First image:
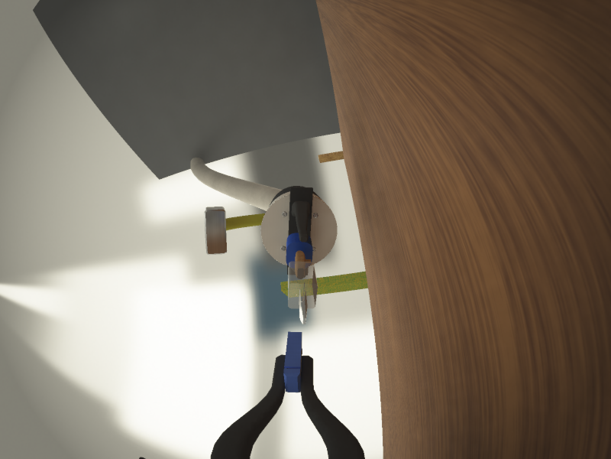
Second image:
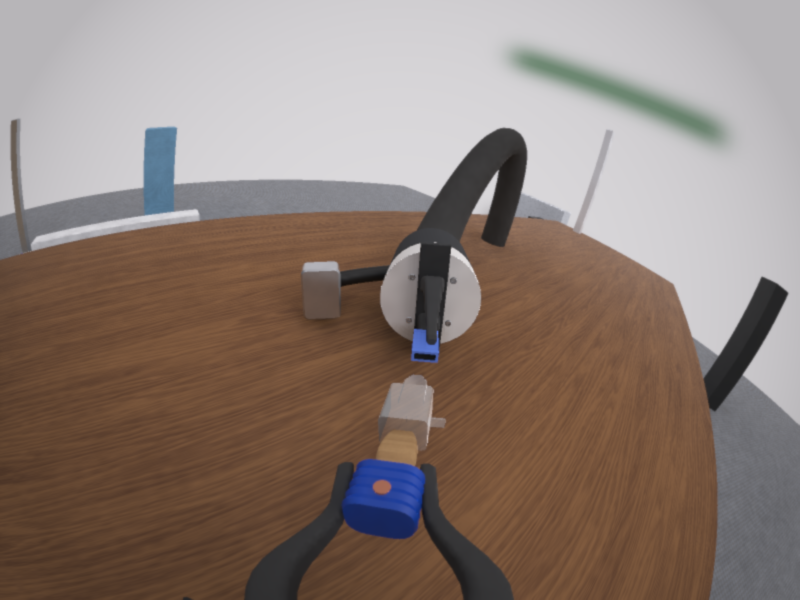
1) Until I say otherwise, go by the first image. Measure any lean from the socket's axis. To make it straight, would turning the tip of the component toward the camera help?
Yes
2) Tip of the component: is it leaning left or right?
Right.
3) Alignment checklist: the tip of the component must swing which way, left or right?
left
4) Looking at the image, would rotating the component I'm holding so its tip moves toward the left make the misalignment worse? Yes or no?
No
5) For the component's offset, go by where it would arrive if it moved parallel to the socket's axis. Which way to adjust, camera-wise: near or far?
Far.
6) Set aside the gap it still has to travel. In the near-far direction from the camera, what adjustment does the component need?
Move it farther from the camera.
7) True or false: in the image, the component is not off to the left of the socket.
True
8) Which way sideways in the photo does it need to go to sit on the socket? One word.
left
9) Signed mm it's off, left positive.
-4 mm
